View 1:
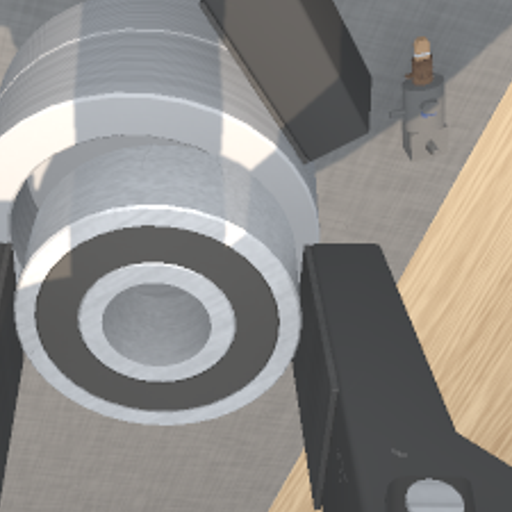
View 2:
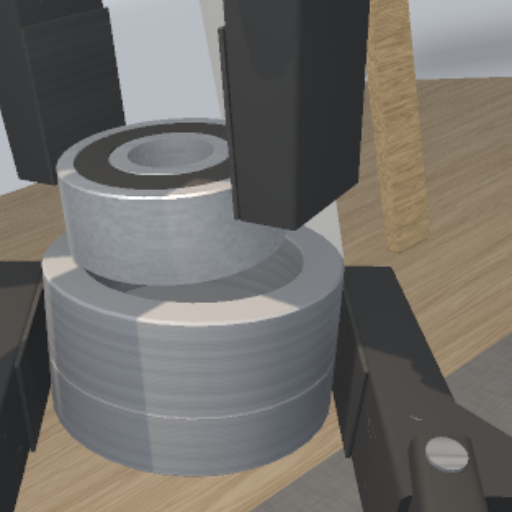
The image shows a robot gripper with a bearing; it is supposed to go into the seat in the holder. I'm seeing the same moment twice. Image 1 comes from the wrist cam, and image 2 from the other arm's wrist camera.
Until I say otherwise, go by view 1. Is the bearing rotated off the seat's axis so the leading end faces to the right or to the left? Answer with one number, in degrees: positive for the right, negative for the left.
-0.1
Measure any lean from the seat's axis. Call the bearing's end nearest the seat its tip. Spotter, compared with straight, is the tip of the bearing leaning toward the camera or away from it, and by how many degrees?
Away from the camera, 6.6°
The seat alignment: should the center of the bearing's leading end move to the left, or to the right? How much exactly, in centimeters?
Left, 0.31 cm
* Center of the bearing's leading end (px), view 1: (162, 259)
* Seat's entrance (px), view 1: (139, 243)
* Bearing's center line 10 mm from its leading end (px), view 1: (157, 310)
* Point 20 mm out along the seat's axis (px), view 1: (125, 362)
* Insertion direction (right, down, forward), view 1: [0.07, -0.68, 0.73]
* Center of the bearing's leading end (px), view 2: (177, 230)
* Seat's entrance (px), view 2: (192, 252)
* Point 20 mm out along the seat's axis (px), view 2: (194, 123)
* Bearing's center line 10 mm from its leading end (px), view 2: (172, 170)
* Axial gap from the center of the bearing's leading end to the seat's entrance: 0.28 cm
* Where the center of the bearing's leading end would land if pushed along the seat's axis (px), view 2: (177, 247)
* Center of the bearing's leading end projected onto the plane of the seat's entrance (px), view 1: (163, 244)
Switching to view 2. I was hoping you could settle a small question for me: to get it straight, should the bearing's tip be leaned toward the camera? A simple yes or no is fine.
Yes
